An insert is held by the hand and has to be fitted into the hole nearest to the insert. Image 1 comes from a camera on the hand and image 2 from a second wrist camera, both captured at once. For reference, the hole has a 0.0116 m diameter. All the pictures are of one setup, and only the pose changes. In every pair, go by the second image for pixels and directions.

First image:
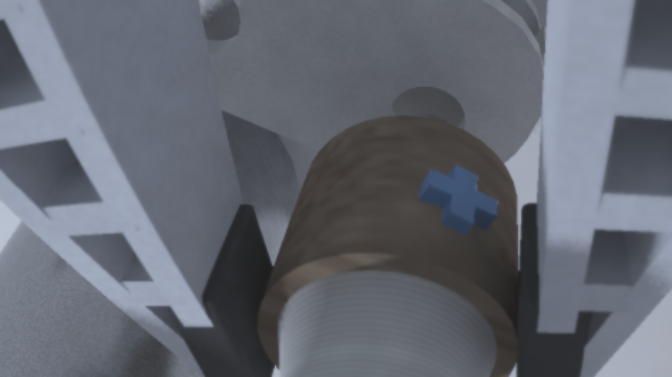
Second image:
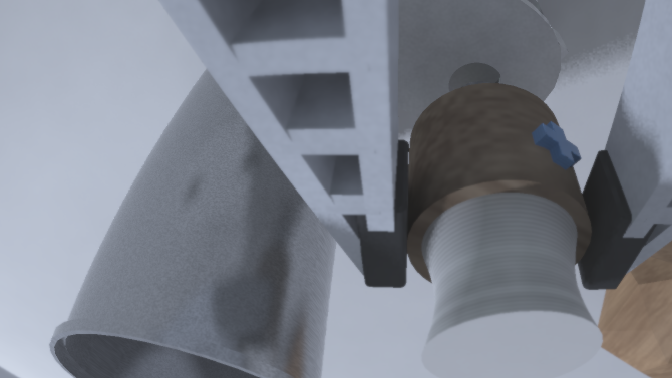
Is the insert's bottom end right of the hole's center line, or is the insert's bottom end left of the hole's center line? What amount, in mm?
0 mm

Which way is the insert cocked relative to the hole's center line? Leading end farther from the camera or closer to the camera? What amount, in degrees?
0°
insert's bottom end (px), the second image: [478, 103]
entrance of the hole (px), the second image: [476, 86]
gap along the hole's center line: 7 mm

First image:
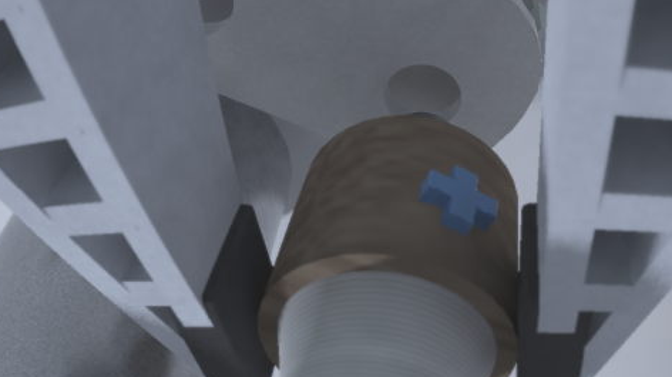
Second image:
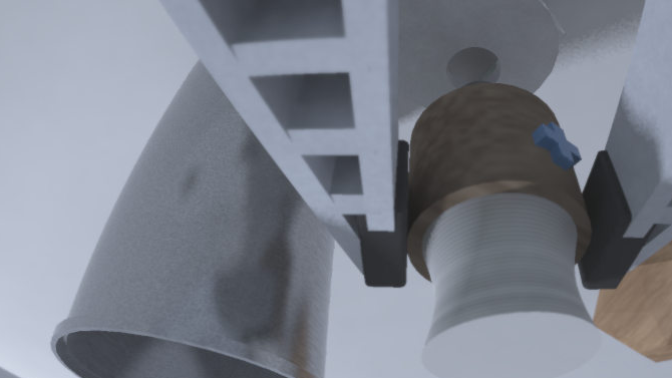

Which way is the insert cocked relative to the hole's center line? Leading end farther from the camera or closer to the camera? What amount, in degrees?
farther, 2°
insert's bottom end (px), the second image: [479, 103]
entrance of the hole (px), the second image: [473, 70]
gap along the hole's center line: 8 mm

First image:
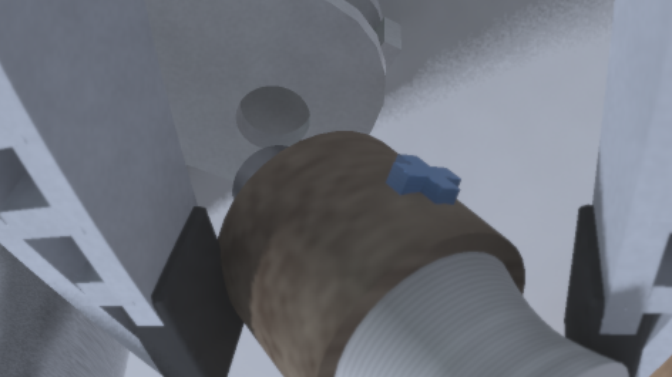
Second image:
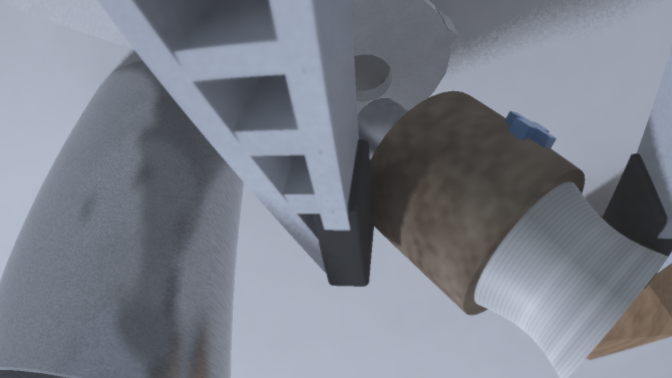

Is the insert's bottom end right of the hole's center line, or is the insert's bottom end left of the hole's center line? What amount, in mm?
right, 1 mm

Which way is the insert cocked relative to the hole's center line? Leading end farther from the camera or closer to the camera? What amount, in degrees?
closer, 4°
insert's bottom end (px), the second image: [374, 124]
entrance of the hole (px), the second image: [364, 78]
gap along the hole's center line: 14 mm

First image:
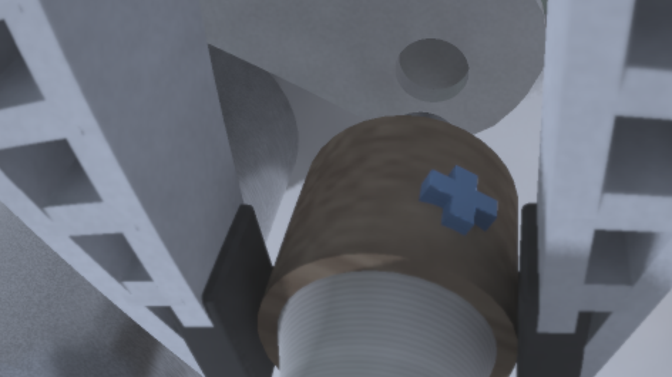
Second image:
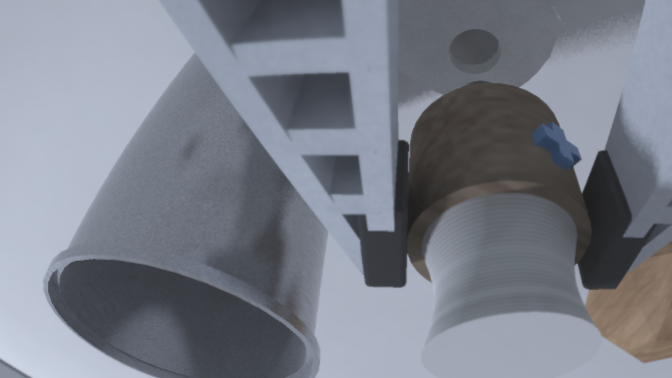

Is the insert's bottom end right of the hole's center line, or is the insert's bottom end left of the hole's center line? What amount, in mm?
left, 1 mm

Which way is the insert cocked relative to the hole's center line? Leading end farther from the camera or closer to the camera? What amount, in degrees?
0°
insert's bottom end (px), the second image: [479, 103]
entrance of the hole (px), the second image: [475, 52]
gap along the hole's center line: 15 mm
